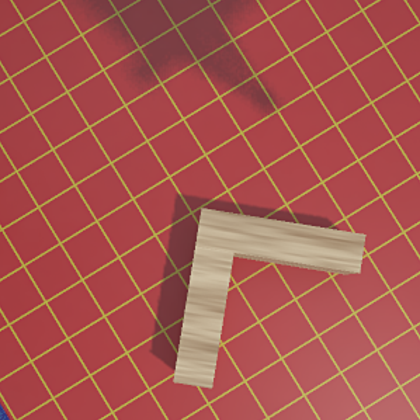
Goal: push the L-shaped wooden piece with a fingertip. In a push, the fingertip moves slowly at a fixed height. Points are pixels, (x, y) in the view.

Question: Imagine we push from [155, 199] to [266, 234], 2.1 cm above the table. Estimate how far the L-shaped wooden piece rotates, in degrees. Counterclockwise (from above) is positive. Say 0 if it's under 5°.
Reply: -31
